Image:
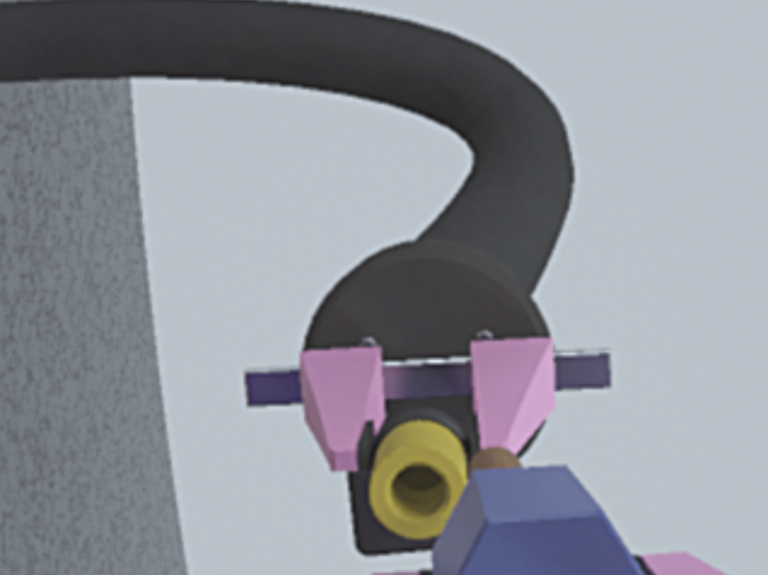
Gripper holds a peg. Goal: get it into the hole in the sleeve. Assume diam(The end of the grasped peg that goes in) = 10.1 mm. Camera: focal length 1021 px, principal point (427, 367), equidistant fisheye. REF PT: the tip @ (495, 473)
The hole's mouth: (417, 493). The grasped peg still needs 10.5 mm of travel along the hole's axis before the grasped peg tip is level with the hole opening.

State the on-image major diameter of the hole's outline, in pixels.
57

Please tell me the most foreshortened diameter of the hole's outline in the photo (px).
54

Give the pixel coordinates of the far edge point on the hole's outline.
(418, 519)

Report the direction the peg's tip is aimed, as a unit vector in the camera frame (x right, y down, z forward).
[0.00, -0.07, 1.00]

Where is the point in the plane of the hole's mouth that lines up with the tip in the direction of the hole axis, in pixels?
(492, 458)

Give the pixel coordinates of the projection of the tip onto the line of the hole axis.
(416, 509)

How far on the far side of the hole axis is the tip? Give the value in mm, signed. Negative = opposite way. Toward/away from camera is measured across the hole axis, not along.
-6.7

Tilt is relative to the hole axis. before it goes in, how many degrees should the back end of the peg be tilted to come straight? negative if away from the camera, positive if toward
-6°

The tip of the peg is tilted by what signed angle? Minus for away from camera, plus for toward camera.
-6°

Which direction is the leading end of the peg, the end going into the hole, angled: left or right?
left

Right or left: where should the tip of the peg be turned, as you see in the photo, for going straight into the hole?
right
